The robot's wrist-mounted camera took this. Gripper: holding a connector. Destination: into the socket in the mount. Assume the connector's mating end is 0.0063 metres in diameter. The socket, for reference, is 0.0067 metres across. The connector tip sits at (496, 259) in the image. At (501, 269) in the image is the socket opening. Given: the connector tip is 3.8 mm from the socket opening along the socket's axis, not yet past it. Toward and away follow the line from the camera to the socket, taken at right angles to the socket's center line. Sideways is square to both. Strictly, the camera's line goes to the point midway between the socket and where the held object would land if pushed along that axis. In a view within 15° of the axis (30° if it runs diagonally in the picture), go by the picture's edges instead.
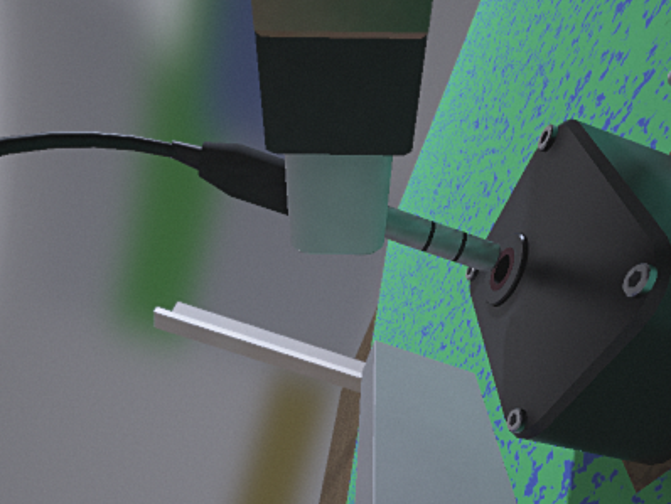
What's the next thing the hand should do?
Swing the connector's rear end 2° down in the image and 4° towards the camera, pivoting on its tip. Shift the connector 1.6 mm down in the image and 3.3 mm away from the camera. Then slide it straight in.
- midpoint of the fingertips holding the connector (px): (337, 217)
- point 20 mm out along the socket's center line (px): (424, 247)
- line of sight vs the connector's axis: 70°
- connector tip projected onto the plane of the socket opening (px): (510, 264)
